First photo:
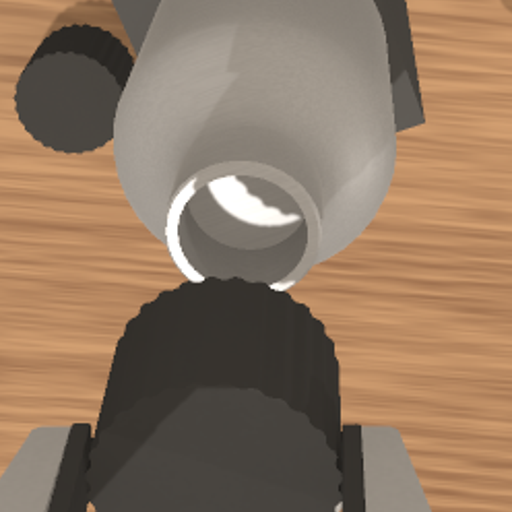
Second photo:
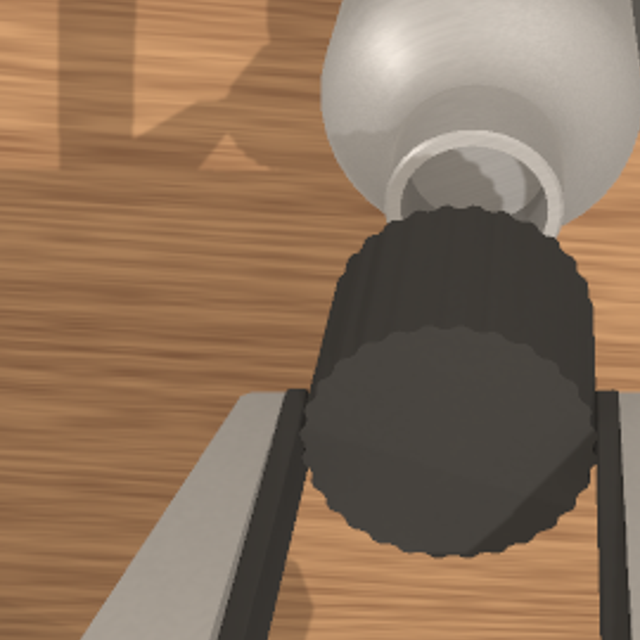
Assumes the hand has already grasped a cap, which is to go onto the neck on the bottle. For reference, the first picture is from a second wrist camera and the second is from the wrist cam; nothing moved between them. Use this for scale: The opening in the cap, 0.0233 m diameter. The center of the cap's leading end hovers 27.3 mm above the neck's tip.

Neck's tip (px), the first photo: (242, 234)
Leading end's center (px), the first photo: (226, 372)
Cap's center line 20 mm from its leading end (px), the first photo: (214, 485)
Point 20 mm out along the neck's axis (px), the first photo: (231, 311)
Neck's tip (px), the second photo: (474, 210)
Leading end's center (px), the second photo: (463, 317)
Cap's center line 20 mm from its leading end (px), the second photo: (449, 444)
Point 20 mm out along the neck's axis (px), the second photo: (466, 307)
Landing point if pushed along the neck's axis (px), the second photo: (474, 181)
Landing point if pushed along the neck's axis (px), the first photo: (242, 259)
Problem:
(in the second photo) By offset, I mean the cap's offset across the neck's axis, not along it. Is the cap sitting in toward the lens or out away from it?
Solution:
in
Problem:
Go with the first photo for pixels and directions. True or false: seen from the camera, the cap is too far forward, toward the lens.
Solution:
False
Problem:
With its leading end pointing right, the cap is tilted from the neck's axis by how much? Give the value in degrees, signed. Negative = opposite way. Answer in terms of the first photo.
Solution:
-1
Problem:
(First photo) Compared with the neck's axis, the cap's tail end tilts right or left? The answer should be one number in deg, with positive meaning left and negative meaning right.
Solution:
-1
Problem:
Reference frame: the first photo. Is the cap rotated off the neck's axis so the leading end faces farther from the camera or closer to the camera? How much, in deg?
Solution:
Closer, 1°
